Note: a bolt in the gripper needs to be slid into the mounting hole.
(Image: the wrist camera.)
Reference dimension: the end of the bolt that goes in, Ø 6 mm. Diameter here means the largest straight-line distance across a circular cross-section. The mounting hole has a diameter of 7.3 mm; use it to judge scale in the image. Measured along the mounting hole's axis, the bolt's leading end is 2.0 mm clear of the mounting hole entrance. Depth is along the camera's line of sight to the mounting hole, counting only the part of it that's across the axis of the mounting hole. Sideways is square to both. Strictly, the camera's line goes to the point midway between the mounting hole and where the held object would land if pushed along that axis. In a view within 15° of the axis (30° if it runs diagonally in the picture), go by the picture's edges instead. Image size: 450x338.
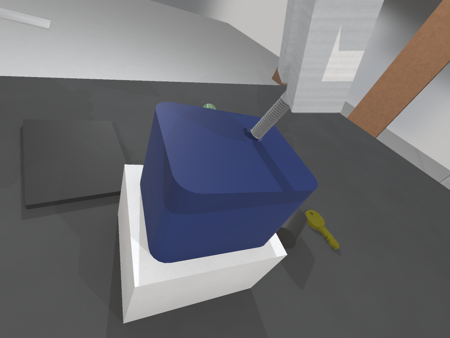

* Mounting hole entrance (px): [252, 134]
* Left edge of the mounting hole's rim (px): [245, 130]
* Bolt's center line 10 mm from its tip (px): [270, 118]
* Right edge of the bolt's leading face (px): [260, 138]
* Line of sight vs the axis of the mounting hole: 63.1°
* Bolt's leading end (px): [255, 134]
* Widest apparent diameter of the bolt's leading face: 13 px
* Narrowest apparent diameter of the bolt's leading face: 6 px
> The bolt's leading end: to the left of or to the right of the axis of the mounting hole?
Right
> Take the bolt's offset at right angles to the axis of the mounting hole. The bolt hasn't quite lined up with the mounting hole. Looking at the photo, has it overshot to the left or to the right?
It has overshot to the right.
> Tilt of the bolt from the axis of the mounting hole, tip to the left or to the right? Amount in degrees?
12.4° left
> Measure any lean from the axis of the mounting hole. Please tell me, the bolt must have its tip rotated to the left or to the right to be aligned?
To the right.
